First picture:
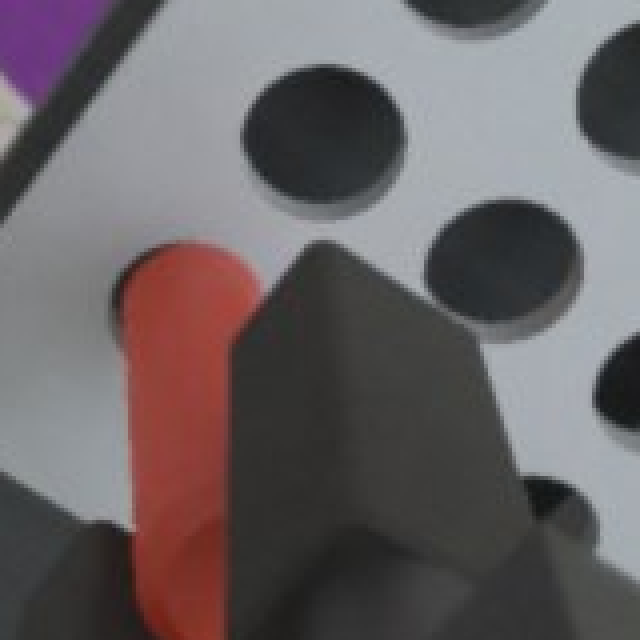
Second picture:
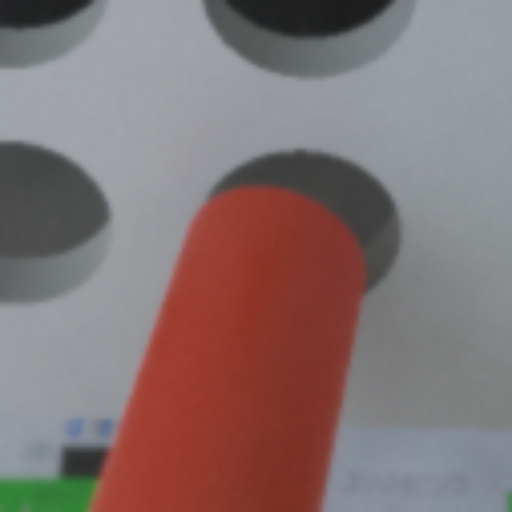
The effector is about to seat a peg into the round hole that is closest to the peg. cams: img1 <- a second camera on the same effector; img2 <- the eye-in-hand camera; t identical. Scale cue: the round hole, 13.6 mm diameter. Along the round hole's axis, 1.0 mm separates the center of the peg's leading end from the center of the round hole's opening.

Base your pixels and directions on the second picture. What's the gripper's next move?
Tilt the peg's back end 10° right, pivoting on its leading end. Shift the peg 1.4 mm right. Then slide it straight in.
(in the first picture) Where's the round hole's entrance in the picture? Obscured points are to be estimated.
(186, 314)
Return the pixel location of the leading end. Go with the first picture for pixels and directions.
(193, 307)
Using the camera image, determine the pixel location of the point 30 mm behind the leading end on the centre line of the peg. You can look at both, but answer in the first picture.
(221, 445)
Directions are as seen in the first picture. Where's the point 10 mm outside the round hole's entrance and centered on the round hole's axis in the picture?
(181, 370)
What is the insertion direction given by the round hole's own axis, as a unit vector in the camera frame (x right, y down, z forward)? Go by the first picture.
[0.01, -0.43, 0.90]
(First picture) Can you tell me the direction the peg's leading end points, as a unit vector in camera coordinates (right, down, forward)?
[-0.09, -0.28, 0.95]
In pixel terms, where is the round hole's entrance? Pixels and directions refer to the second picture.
(299, 233)
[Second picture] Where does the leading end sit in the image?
(278, 245)
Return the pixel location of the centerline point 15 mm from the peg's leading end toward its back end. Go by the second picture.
(225, 445)
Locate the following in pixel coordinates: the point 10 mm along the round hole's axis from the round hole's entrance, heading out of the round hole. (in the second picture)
(298, 359)
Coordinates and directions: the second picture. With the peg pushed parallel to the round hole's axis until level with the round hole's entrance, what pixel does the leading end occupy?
(278, 234)
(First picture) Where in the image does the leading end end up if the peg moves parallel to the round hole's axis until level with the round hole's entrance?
(194, 302)
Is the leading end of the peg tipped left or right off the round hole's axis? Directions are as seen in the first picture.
Left
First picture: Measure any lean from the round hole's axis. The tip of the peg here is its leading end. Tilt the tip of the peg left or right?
Right
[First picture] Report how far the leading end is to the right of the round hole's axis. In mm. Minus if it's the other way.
0.6
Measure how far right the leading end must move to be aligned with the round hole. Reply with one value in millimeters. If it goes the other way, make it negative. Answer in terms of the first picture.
-0.6
